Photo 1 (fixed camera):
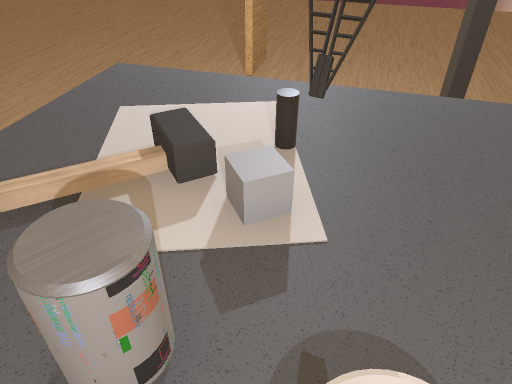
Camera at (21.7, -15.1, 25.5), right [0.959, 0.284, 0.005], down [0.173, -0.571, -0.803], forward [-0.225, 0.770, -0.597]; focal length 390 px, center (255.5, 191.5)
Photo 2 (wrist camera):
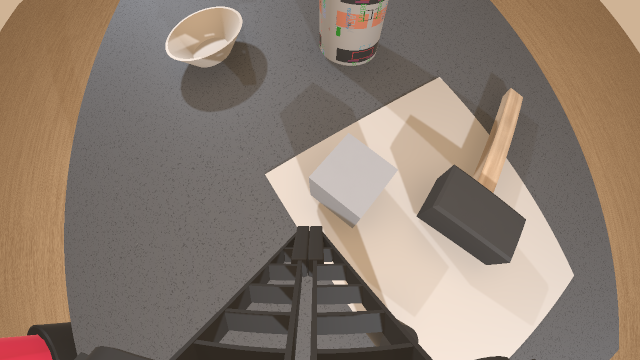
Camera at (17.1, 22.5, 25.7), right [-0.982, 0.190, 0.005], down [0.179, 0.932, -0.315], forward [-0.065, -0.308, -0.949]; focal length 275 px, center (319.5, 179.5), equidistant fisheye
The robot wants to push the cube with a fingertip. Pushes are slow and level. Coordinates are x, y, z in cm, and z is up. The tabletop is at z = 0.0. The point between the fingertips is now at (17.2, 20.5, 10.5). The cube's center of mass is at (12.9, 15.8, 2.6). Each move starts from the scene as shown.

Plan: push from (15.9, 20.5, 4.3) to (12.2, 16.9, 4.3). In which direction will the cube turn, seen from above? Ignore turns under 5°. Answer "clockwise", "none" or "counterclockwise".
counterclockwise

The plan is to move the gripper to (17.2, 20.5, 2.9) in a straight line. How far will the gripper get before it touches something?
All the way

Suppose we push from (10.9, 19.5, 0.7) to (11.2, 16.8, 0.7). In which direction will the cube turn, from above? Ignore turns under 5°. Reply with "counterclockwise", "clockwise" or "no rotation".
counterclockwise

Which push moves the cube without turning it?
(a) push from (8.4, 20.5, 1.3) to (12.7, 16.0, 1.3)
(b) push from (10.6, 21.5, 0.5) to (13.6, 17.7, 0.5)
(a)

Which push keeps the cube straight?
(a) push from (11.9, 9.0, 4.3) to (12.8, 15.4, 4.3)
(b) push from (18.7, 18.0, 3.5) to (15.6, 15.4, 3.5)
(a)

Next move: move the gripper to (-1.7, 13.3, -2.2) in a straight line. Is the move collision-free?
No.

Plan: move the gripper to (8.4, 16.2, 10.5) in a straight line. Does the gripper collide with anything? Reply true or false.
false
